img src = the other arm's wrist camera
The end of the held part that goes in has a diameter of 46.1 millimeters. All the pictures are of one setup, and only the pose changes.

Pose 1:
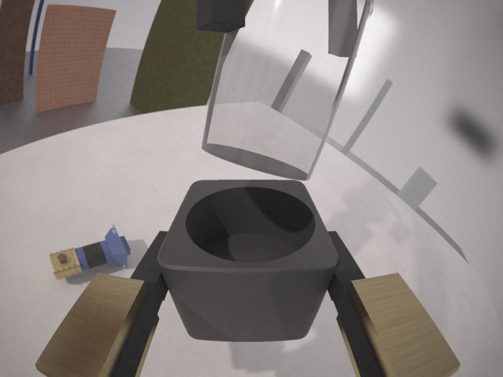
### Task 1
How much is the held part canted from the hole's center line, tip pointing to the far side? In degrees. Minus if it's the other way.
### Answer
-12

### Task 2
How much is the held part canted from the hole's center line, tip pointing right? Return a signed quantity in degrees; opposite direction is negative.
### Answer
-16
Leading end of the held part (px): (256, 160)
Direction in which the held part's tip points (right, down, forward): [-0.28, 0.93, 0.25]
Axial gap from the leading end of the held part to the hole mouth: 25.3 mm

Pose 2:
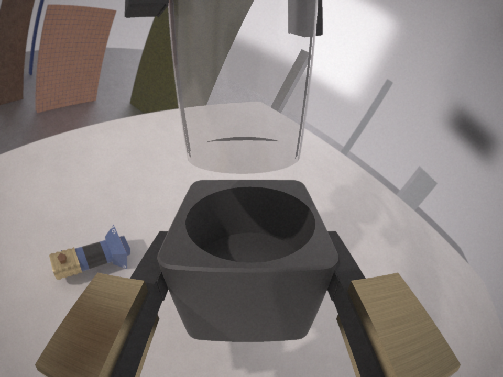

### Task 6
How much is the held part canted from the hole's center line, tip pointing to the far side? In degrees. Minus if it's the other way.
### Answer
0

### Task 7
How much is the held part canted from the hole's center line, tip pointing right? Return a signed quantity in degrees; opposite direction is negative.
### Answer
0
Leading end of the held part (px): (243, 151)
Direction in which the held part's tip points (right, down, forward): [0.00, 0.89, 0.45]
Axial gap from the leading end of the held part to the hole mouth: 28.5 mm

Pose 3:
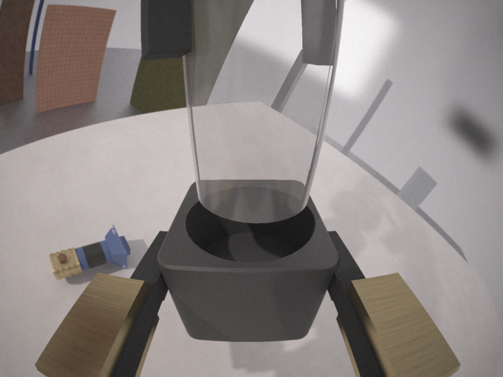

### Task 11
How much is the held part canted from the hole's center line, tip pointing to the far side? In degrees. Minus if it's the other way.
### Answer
0

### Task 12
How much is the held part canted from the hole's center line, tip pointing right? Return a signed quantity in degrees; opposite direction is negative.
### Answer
-2
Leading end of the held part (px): (253, 191)
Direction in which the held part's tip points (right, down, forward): [-0.04, 0.90, 0.44]
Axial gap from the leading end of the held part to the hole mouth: 12.7 mm

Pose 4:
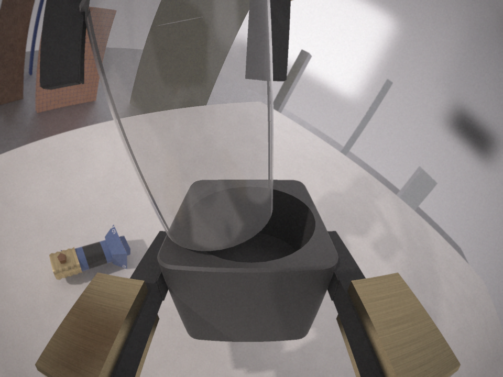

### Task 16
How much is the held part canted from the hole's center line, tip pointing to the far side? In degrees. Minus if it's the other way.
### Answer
4

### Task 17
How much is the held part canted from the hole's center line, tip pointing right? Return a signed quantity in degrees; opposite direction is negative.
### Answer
7
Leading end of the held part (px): (216, 210)
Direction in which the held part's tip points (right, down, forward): [0.12, 0.85, 0.52]
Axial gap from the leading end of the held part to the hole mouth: 6.5 mm

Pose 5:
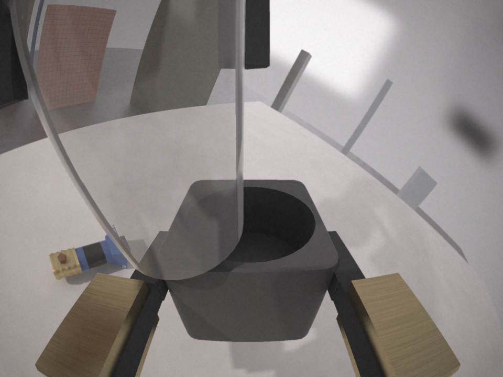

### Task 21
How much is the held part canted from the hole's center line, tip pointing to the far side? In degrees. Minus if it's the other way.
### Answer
9

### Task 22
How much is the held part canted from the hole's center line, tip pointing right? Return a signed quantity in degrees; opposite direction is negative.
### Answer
5
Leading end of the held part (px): (180, 226)
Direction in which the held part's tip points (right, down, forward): [0.06, 0.81, 0.59]
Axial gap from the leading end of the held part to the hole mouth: 8.2 mm

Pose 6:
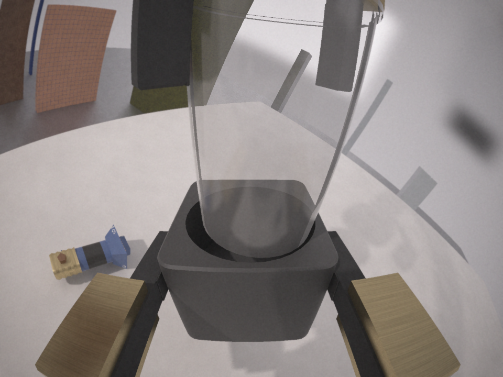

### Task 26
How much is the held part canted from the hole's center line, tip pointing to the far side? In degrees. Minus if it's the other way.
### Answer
5

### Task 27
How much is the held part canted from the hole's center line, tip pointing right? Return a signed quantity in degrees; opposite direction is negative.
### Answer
-5
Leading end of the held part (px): (256, 216)
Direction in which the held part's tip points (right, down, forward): [-0.08, 0.84, 0.53]
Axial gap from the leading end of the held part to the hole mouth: 2.9 mm
